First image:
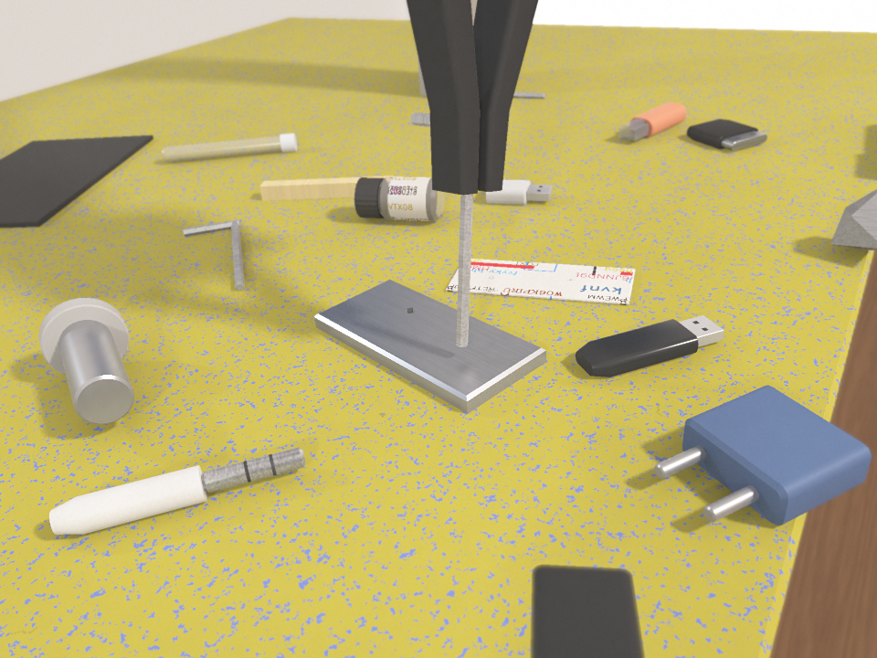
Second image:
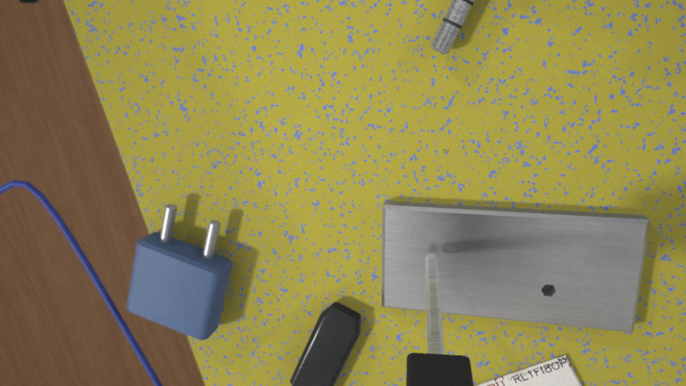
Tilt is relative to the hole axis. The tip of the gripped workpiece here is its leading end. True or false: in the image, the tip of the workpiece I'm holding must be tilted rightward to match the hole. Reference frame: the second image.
True
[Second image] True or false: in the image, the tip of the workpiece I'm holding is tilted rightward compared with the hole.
False
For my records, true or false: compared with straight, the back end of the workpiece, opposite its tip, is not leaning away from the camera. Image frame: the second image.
False
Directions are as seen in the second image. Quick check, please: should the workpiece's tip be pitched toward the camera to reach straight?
No
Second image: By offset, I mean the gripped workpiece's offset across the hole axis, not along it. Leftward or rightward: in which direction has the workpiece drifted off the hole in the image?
Leftward
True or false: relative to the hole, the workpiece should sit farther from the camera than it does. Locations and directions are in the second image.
True
